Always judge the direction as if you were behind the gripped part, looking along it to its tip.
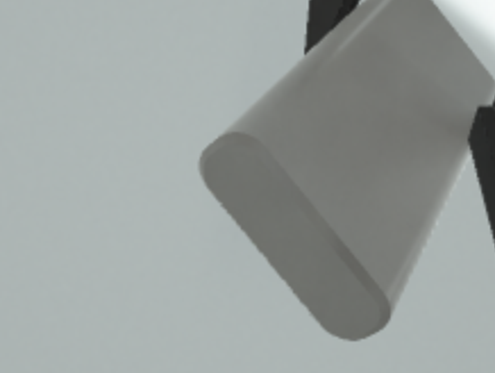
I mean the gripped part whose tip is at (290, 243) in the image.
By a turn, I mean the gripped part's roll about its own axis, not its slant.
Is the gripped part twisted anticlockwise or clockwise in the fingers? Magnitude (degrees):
anticlockwise, 32°
